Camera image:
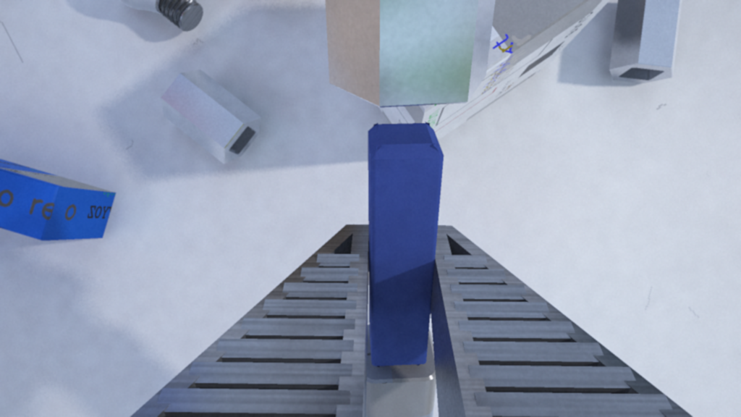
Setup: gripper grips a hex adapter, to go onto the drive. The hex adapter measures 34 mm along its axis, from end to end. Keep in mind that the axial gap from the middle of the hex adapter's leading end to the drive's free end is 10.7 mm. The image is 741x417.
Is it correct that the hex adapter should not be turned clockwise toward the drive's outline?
No
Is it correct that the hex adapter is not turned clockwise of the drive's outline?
Yes
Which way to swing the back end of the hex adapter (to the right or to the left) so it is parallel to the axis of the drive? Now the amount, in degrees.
0 degrees
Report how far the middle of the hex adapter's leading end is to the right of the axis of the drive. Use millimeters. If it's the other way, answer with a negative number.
0.5
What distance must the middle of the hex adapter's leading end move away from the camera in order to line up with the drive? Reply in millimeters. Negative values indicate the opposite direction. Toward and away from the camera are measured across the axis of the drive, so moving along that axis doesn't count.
3.3
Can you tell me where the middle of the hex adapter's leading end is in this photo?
(408, 81)
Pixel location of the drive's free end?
(404, 133)
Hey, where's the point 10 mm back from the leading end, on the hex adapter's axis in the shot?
(411, 16)
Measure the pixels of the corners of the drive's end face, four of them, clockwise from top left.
(373, 122), (429, 121), (438, 145), (377, 146)
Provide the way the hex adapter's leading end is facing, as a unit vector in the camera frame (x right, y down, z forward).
[0.01, 0.84, 0.54]
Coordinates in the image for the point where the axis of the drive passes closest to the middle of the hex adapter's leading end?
(406, 74)
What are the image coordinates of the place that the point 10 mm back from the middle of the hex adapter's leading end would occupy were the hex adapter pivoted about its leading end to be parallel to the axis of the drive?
(411, 16)
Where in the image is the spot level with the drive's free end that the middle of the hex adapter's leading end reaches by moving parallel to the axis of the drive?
(406, 141)
